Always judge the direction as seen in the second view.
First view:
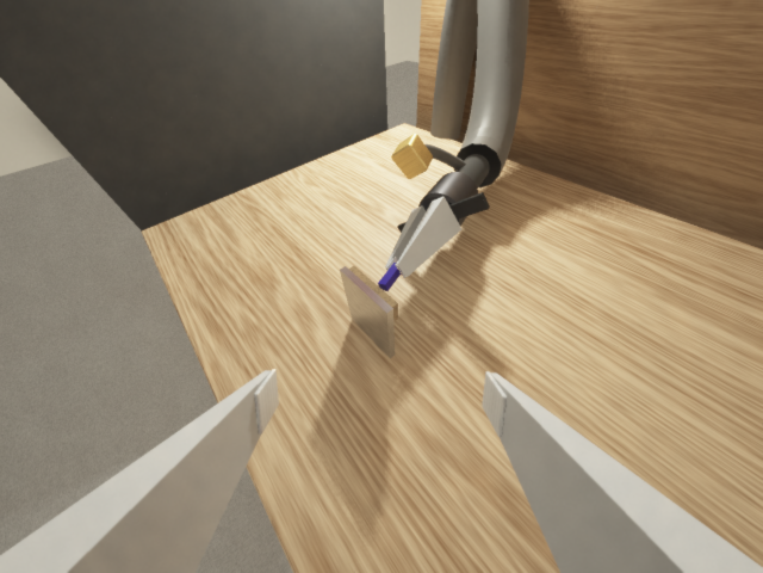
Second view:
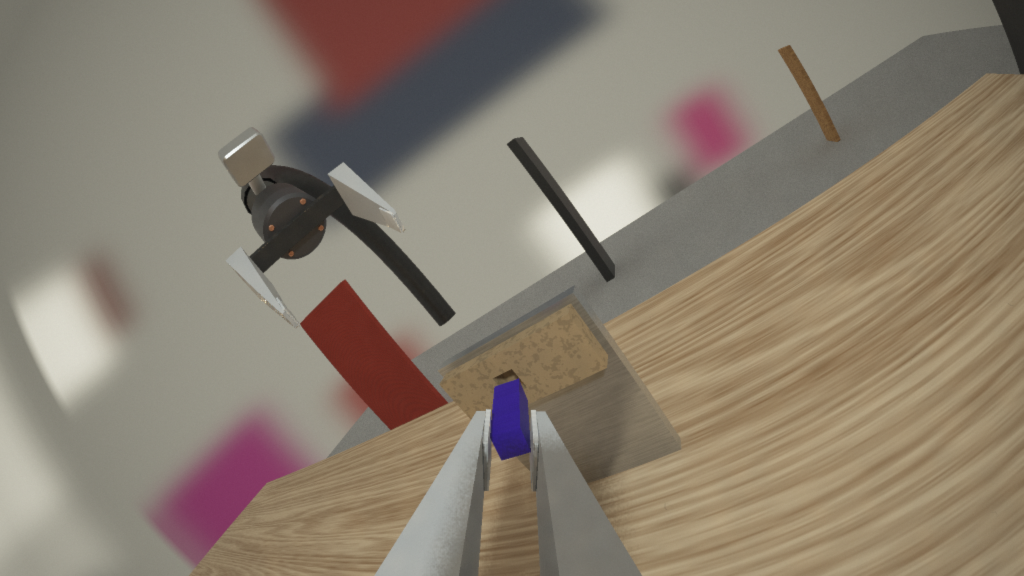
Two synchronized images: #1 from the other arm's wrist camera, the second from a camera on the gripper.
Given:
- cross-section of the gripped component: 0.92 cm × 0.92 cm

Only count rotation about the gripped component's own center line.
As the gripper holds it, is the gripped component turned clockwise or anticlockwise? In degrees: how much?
anticlockwise, 21°
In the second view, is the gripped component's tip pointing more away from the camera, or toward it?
away
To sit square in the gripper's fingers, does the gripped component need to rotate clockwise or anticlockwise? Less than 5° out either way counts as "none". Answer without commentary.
clockwise
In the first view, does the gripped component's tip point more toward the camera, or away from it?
toward
